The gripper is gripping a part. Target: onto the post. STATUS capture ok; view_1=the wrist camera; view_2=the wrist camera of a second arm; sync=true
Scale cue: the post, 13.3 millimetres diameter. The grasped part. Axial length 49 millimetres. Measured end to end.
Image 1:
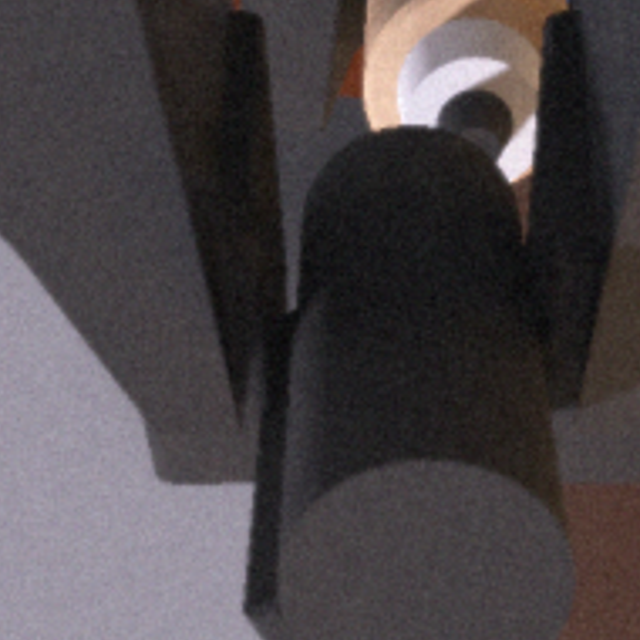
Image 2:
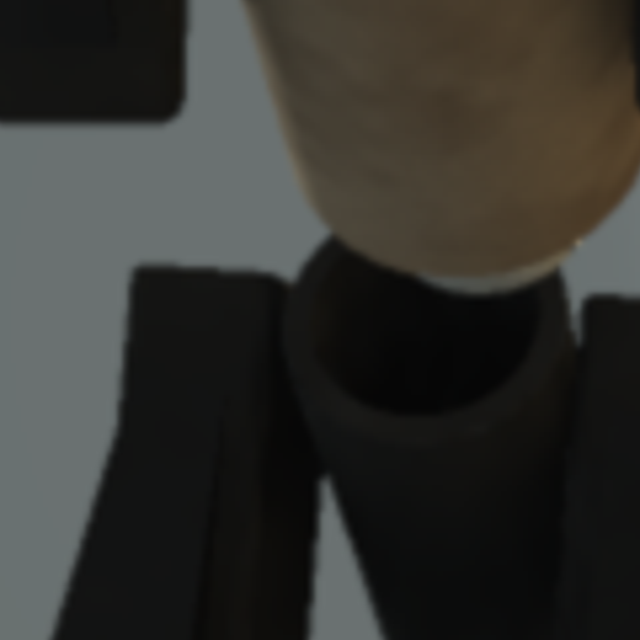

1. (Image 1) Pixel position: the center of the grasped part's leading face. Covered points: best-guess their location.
(411, 228)

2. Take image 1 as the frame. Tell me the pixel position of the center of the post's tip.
(476, 150)

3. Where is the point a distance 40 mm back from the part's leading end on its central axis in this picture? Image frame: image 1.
(422, 504)

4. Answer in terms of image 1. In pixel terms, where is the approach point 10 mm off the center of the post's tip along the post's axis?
(480, 203)

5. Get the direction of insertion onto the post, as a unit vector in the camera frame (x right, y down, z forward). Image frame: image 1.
[-0.02, -0.62, 0.78]

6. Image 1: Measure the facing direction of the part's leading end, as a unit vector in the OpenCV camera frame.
[-0.03, -0.60, 0.80]

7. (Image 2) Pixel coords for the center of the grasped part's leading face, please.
(425, 315)

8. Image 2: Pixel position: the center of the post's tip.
(494, 241)

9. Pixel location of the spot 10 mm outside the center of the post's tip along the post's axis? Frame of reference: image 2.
(511, 327)

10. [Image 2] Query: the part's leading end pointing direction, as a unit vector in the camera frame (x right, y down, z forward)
[-0.10, -0.51, -0.86]

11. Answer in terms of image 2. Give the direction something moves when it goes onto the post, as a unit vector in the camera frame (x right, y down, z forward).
[-0.09, -0.48, -0.87]

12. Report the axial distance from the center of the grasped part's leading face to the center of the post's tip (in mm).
11.6 mm

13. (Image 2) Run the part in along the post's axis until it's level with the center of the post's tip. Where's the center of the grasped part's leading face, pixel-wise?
(400, 214)

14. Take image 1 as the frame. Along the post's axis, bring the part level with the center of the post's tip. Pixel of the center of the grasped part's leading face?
(410, 165)

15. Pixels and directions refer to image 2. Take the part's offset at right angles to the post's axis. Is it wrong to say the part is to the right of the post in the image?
Yes

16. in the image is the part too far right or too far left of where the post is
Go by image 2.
too far left

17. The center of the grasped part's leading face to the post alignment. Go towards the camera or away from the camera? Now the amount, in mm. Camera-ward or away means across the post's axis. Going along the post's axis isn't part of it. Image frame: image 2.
Towards, 3.0 mm

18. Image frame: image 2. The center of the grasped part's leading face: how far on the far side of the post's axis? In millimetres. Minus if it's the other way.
3.0

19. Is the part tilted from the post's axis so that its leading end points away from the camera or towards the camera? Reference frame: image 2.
Away

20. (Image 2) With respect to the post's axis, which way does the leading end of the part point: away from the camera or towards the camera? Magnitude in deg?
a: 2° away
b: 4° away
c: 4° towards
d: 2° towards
a

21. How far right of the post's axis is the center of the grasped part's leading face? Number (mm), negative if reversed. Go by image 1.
-5.6

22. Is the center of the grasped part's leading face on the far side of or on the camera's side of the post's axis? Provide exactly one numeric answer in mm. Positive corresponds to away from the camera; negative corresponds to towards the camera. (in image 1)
1.1
